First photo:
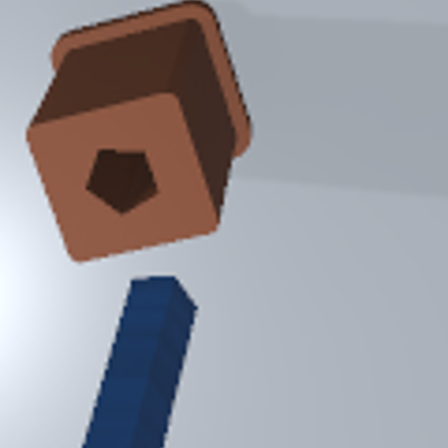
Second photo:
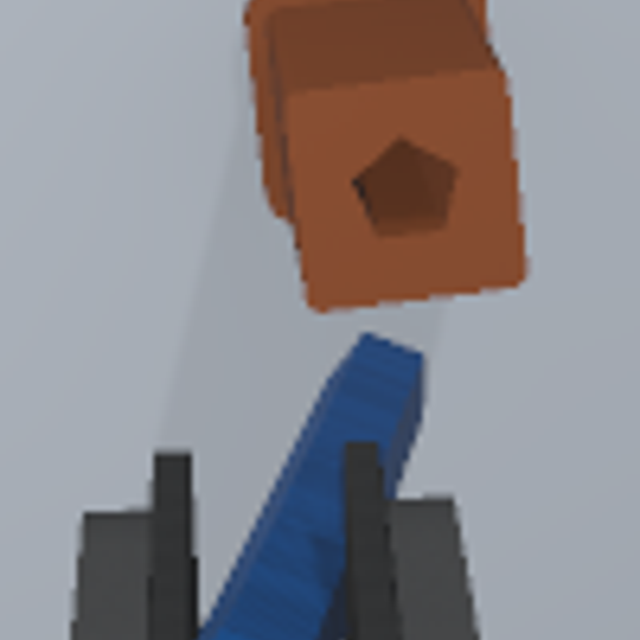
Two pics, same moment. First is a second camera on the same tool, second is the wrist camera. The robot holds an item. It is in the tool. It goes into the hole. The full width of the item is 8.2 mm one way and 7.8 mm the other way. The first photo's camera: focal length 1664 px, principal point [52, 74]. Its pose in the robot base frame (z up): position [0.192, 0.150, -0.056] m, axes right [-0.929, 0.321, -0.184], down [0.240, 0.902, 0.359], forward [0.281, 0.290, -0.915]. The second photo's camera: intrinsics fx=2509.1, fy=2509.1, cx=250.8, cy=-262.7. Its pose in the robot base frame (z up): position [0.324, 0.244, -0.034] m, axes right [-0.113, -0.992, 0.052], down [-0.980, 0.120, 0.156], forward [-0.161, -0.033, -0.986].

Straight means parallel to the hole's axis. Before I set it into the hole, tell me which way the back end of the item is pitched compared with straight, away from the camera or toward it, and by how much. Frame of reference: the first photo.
Away from the camera by 15°
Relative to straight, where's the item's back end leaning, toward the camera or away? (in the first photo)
It's leaning away from the camera.
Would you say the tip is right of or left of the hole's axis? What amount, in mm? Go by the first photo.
8.6 mm right
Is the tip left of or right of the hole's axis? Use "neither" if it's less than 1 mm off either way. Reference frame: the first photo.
right
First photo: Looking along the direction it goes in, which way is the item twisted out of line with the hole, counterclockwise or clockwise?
It's twisted 11° counterclockwise out of line.
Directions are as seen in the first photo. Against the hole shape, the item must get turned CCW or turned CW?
CW
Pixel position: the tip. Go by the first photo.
[160, 299]
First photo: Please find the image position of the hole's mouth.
[122, 179]
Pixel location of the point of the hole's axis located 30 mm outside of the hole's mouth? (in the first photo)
[82, 291]
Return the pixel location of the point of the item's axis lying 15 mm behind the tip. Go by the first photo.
[134, 394]
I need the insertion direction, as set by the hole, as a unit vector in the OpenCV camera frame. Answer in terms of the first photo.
[0.18, -0.36, 0.91]
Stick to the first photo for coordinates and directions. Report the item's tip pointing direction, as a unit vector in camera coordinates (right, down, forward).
[0.24, -0.57, 0.79]
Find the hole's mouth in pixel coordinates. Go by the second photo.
[406, 191]
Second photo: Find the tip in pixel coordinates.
[380, 382]
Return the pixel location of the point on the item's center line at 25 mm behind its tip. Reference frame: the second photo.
[335, 488]
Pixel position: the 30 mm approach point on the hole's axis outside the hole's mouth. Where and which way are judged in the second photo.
[450, 320]
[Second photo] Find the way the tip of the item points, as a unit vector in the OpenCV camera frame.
[0.18, -0.04, 0.98]
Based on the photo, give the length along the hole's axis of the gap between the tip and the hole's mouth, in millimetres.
24.7
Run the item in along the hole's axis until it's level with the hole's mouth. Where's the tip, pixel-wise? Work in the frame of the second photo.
[352, 269]
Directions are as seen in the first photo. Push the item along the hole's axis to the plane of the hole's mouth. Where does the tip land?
[184, 206]
